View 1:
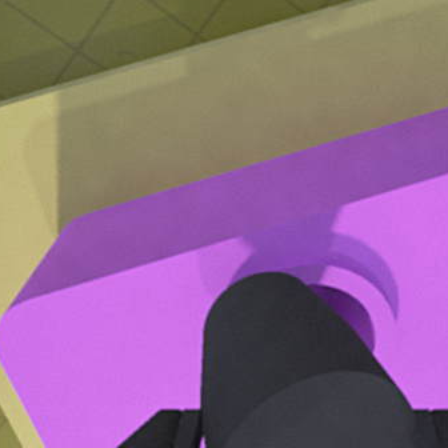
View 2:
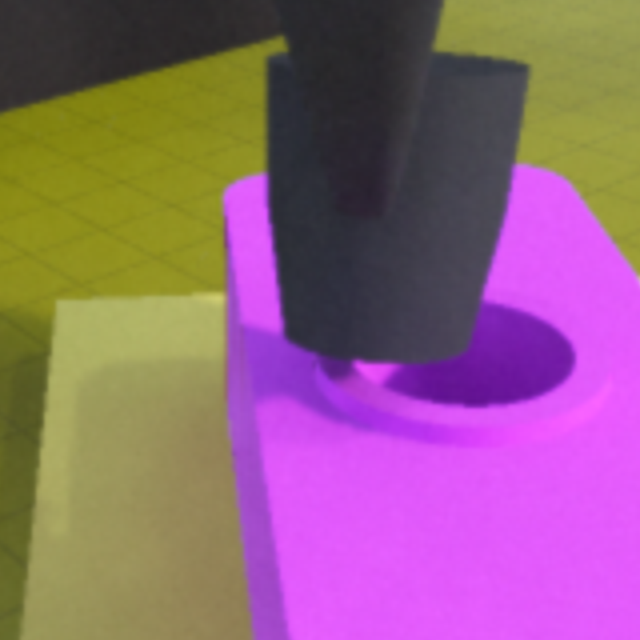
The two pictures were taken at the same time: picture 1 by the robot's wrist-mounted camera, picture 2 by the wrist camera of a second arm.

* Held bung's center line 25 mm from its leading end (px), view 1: (308, 437)
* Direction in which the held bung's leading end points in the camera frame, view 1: [-0.32, -0.26, 0.91]
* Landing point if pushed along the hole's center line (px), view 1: (261, 306)
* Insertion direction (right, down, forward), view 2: [0.04, 0.85, 0.52]
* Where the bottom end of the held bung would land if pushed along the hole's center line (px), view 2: (373, 378)

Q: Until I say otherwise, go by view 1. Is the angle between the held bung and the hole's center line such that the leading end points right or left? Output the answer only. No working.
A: Left

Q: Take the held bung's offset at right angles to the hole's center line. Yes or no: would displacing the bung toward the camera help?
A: No

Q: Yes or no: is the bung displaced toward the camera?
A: Yes
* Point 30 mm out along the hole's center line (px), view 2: (483, 98)
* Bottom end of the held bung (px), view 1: (262, 324)
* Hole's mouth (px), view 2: (460, 348)
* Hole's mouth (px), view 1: (308, 345)
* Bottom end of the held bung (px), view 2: (375, 335)
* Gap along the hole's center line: 5.4 mm

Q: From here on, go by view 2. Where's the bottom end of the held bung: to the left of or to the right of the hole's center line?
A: Left
